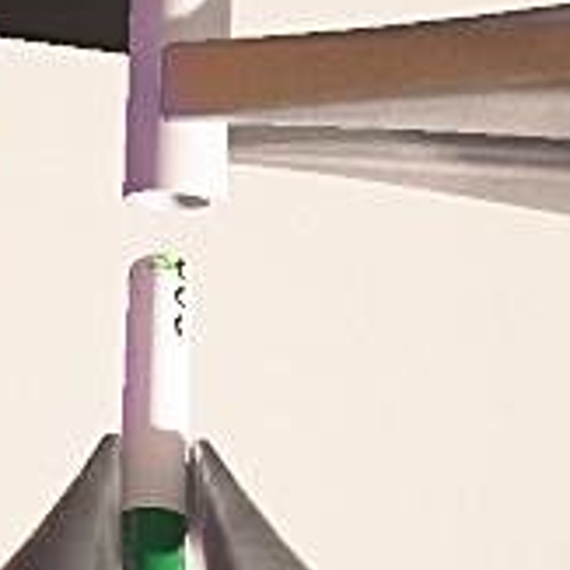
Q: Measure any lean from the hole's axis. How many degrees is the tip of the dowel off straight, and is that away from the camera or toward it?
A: 24°, away from the camera
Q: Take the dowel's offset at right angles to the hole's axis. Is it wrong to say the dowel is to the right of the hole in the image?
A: Yes
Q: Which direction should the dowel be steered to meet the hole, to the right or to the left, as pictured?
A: It should be steered to the right.
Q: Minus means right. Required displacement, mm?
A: -1 mm
